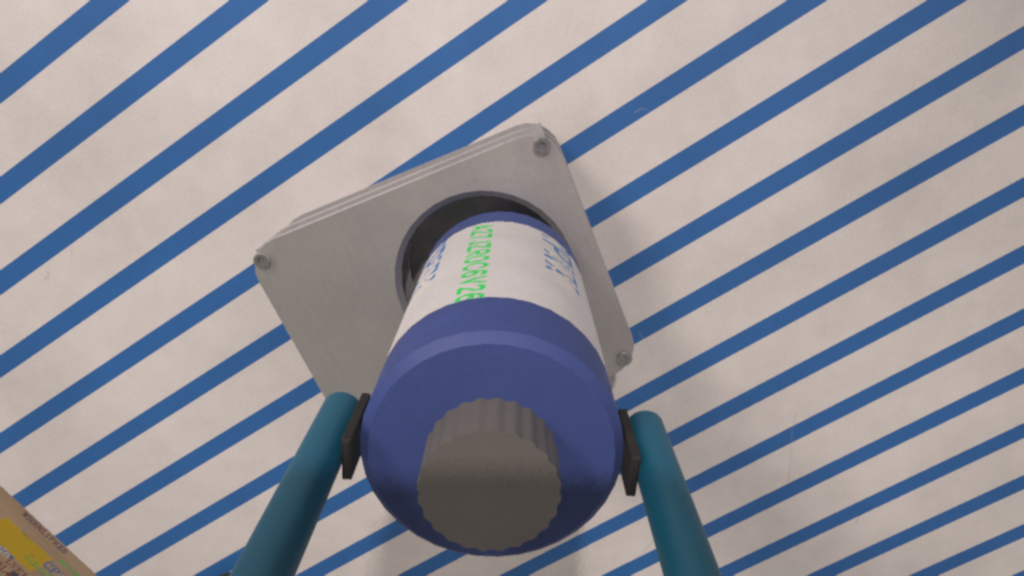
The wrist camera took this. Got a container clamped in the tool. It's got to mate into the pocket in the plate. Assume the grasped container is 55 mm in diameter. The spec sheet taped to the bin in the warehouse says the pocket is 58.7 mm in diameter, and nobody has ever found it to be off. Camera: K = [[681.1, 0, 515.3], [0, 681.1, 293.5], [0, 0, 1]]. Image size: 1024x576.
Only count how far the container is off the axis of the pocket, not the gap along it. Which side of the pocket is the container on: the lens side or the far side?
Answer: the far side
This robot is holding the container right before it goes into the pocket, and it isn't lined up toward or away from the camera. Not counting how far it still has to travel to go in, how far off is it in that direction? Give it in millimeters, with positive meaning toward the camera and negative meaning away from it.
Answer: -2 mm
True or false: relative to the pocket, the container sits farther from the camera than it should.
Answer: True
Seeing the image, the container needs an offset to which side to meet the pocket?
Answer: The left
